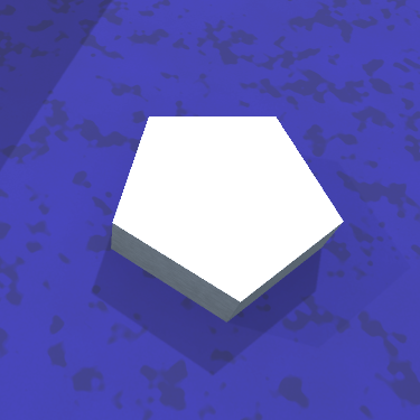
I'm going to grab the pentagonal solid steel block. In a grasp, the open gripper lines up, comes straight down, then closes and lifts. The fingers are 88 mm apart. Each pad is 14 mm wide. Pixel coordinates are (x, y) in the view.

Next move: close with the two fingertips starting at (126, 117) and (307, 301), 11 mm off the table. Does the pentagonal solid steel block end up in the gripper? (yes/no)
yes
